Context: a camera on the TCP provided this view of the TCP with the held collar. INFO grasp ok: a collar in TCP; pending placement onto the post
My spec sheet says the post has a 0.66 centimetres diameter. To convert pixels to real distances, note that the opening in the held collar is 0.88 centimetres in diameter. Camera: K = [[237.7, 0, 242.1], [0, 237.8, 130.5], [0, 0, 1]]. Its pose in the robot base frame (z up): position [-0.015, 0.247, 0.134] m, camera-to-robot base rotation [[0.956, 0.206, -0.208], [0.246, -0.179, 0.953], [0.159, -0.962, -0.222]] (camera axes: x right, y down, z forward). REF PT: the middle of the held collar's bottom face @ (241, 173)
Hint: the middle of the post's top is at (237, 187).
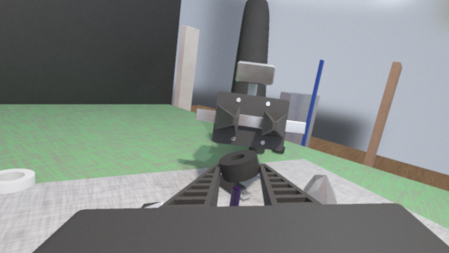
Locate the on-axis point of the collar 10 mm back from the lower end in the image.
(238, 158)
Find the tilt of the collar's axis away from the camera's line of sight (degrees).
67°
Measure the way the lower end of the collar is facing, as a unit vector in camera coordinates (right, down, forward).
[0.21, 0.95, 0.23]
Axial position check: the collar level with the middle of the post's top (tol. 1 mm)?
No
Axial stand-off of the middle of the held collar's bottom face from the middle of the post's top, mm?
14.3 mm
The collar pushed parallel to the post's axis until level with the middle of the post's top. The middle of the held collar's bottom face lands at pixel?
(238, 194)
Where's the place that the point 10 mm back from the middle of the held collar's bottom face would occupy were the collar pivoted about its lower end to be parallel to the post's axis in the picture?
(244, 158)
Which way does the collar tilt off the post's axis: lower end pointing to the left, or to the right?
Right
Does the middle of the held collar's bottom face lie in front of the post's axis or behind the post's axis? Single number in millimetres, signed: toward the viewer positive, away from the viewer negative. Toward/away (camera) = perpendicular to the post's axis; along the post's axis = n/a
8.7
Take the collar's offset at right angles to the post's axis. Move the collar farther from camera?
Yes
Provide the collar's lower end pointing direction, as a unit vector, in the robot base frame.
[0.35, 0.10, -0.93]
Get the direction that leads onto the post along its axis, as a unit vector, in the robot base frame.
[0.00, 0.00, -1.00]
